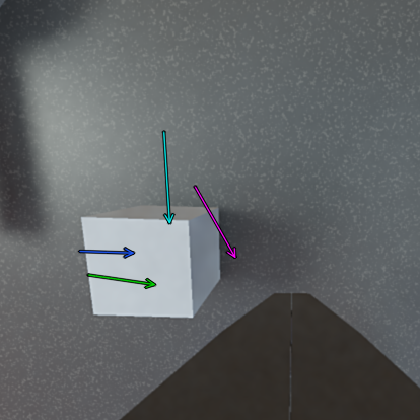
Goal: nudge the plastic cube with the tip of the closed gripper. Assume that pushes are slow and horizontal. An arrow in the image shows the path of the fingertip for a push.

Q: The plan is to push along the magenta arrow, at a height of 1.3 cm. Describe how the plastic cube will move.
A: It slides, and turns clockwise by about 45° (seen from above).

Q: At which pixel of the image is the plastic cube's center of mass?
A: (164, 254)

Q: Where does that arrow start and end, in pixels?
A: From (195, 186) to (235, 256)
